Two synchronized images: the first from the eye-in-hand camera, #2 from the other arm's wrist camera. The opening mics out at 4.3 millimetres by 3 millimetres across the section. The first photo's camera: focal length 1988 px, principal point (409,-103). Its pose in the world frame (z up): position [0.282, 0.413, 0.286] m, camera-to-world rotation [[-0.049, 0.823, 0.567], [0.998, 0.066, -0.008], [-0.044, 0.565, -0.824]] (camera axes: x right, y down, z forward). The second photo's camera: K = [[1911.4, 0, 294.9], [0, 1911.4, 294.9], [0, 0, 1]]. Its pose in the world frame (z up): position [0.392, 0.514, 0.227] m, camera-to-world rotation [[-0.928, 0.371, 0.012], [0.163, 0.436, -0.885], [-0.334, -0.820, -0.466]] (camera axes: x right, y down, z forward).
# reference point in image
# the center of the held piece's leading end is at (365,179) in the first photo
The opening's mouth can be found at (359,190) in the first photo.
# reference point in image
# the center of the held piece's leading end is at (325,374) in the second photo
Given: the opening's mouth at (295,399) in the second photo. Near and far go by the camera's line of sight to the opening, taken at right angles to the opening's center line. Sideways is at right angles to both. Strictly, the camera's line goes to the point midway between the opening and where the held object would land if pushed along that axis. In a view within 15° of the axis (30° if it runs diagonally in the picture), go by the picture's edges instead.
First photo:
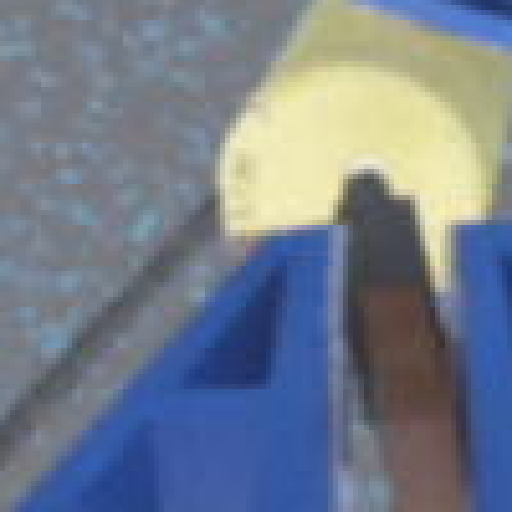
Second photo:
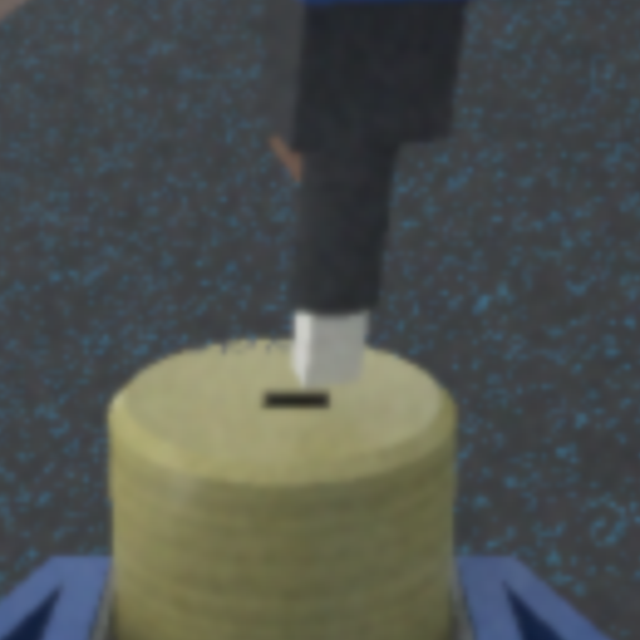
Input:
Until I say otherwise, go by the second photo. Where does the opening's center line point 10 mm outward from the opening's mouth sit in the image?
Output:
(295,251)
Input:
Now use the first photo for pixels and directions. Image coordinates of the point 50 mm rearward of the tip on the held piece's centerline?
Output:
(422,474)
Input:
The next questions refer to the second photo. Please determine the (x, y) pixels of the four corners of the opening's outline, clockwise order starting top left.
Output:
(262,390), (329,390), (329,408), (262,408)
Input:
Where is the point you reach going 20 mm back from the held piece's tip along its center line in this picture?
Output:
(356,90)
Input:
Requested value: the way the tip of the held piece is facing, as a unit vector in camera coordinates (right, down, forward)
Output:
[-0.08, 0.85, 0.53]
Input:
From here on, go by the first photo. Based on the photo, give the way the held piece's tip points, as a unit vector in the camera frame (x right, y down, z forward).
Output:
[-0.09, -0.20, 0.98]
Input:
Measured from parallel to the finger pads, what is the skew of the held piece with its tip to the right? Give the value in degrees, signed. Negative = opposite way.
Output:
-4
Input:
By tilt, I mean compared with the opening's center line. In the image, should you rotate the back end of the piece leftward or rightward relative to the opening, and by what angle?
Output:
Leftward, 11°
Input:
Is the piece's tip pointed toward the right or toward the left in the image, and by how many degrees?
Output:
Toward the left, 11°
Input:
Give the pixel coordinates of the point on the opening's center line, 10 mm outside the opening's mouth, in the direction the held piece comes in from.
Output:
(338,238)
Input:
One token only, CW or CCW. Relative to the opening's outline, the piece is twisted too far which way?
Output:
CCW
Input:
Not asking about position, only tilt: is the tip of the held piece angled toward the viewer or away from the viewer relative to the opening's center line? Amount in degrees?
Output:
away, 7°
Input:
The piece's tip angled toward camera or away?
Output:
away
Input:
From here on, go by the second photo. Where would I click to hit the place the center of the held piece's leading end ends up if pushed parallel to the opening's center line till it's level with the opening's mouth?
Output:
(325,401)
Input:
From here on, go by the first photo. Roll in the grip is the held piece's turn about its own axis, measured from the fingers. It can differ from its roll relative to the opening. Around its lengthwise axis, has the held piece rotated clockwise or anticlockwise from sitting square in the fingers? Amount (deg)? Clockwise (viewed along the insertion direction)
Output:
anticlockwise, 5°
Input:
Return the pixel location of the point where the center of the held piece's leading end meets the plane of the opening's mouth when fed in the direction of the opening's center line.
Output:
(368,171)
